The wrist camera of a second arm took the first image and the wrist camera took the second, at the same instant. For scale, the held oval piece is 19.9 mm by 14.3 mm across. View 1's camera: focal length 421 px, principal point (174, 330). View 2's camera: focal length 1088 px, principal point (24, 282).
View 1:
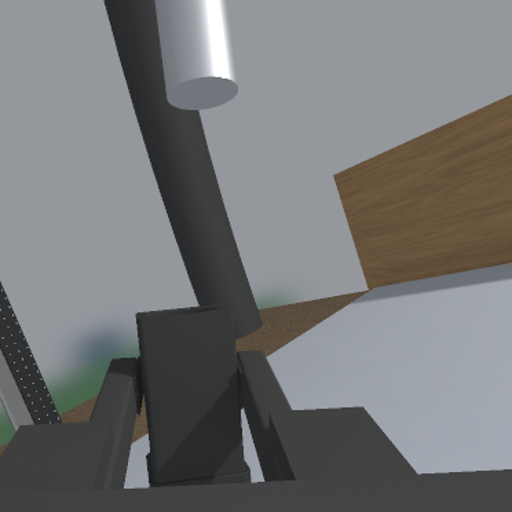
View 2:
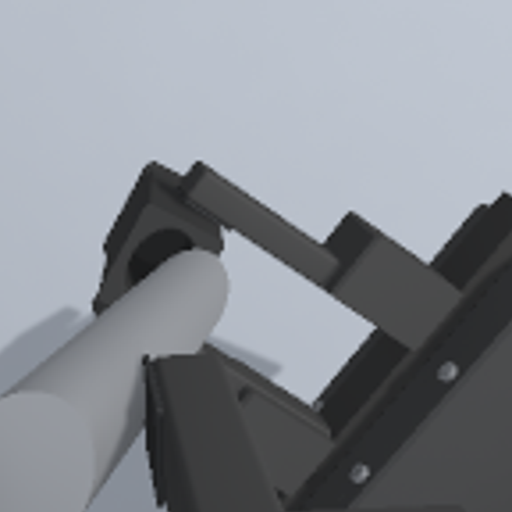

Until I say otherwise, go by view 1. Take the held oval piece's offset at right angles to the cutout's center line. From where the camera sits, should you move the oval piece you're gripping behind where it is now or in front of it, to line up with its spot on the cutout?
In front
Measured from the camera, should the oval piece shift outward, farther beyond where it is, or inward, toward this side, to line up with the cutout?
Inward
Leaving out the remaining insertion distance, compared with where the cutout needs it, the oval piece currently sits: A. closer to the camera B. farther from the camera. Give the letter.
B
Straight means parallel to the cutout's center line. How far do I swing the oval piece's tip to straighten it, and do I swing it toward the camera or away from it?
12°, away from the camera
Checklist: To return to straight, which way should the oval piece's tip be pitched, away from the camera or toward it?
The tip should be pitched 12° away from the camera.
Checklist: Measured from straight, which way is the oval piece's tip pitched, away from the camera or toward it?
The tip is pitched 12° toward the camera.
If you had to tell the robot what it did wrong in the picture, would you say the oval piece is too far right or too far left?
I'd say it's too far right.
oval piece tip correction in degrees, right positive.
-2
